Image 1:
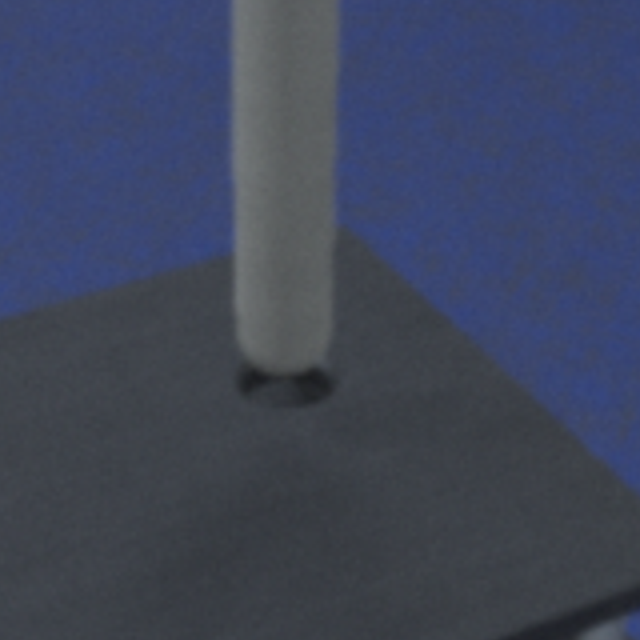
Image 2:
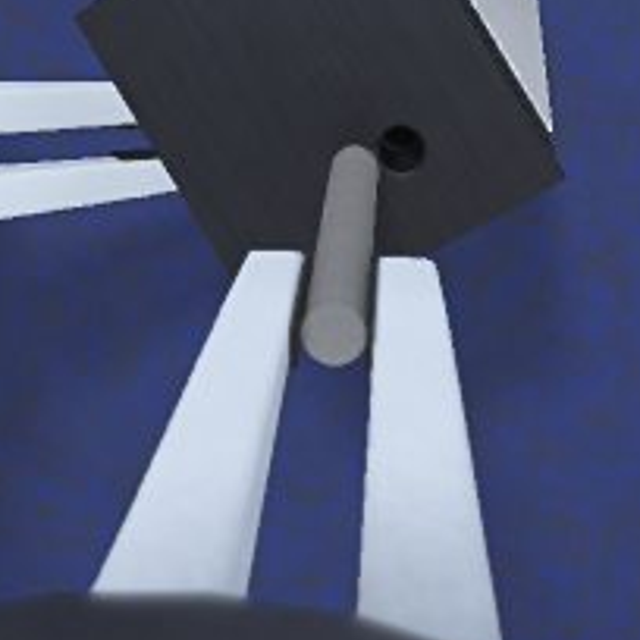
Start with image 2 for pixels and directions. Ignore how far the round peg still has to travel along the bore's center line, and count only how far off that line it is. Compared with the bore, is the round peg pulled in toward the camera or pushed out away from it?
Pushed out
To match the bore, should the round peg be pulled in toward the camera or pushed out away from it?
Pulled in
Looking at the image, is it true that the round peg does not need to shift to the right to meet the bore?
No
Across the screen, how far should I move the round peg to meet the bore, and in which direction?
7.3 mm to the right
